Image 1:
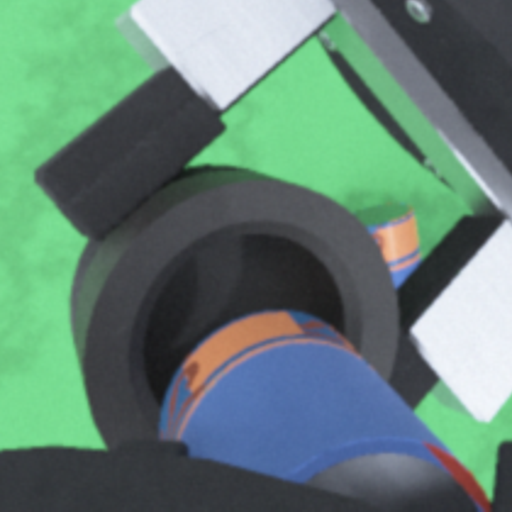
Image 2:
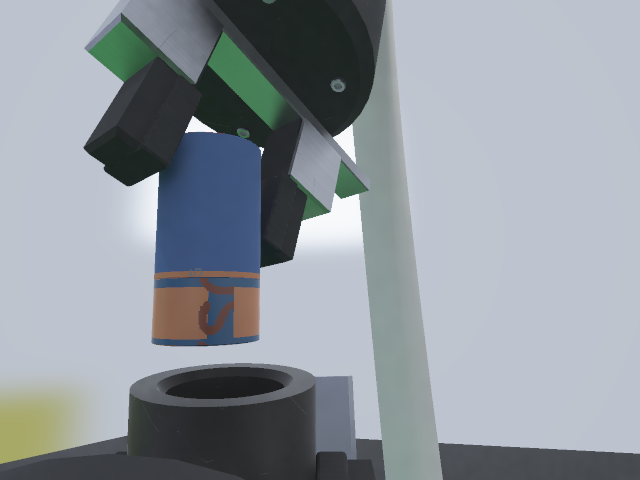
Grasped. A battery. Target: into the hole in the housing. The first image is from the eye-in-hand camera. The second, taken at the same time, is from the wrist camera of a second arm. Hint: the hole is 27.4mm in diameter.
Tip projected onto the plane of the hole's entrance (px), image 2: (206, 376)
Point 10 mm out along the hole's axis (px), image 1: (266, 354)
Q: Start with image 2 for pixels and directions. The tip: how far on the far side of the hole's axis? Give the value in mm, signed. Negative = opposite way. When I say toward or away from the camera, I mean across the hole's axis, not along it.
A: 5.9
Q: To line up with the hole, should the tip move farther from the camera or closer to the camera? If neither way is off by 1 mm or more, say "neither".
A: Closer
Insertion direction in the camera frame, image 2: [0.00, 1.00, -0.10]
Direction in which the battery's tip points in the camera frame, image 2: [0.01, 0.99, -0.15]
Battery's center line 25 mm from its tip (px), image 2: (209, 242)
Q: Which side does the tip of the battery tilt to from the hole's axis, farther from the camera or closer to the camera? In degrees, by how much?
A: 3 deg closer
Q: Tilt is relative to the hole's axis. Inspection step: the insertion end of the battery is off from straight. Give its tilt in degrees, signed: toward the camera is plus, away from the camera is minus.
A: 3°
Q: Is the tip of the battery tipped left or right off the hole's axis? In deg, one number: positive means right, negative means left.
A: 0
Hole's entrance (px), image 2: (226, 380)
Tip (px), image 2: (206, 341)
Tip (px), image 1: (265, 414)
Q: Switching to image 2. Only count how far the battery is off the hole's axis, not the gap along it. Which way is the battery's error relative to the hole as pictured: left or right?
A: Left
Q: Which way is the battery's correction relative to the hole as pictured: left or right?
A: Right
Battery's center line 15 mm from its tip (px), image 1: (288, 455)
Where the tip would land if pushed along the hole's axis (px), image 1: (252, 398)
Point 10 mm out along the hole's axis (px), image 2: (227, 337)
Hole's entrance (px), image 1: (251, 339)
